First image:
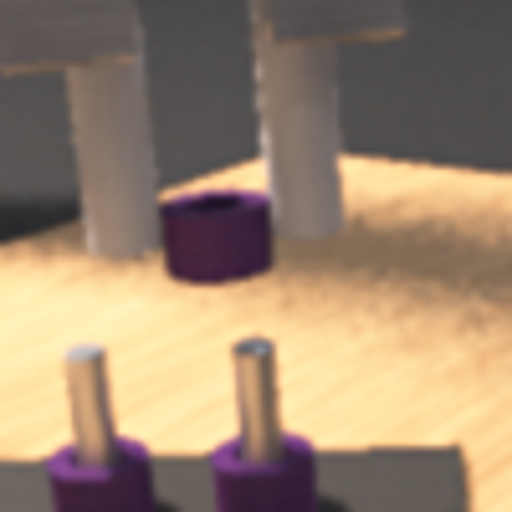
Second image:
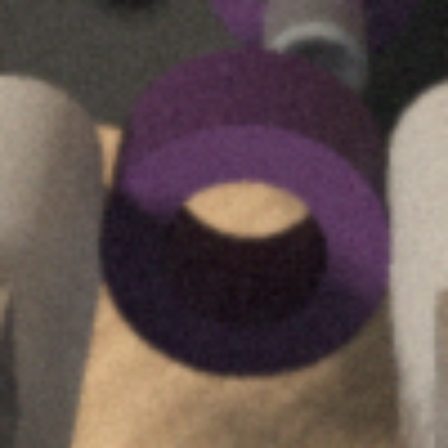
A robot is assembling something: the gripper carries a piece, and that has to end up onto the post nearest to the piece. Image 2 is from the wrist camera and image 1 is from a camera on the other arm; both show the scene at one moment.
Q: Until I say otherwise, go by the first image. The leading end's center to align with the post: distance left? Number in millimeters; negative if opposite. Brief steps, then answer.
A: Leading end at (220, 269), post at (253, 342)
Gap along the axis ≈ 15.8 mm
Pushed straight on, it lands at (227, 346)
Its miss has a component of 25.8 px left
Scale that way ≈ 5.13 px/mm
Offset = 25.8 / 5.13 = 5.0 mm
=> -5.0
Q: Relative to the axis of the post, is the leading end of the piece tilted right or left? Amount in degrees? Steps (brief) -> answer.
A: Leading end at (220, 269)
10 mm back along its center line: (215, 218)
If it were straight, that would be at (215, 218)
The difference has a component of 0.0 px right
At about 5.31 px/mm, that's 0.0 / 5.31 = 0.0 mm
Its rear end leans asin(0.0 / 10) = 0° that way
=> 0 degrees
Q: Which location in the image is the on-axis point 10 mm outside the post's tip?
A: (249, 294)
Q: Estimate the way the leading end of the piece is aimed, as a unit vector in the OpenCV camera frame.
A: [0.07, 0.94, 0.34]
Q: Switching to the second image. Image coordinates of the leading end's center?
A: (250, 168)
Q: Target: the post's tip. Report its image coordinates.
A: (315, 75)
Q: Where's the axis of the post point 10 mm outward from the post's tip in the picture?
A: (315, 128)
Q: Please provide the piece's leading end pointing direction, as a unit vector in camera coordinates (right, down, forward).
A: [0.00, -0.38, 0.92]
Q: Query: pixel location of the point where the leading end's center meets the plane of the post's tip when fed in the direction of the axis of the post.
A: (255, 80)
